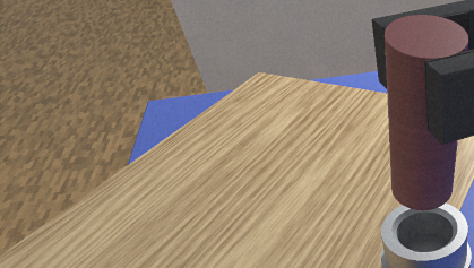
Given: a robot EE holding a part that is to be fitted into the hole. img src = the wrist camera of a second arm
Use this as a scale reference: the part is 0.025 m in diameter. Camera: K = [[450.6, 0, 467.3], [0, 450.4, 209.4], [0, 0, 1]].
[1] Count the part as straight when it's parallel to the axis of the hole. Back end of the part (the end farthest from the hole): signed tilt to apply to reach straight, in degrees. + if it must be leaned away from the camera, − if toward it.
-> 8°

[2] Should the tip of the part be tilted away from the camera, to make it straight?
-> No

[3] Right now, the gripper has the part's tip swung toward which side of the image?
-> Left

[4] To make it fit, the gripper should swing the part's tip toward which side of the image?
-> Right

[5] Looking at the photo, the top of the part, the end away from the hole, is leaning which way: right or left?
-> right
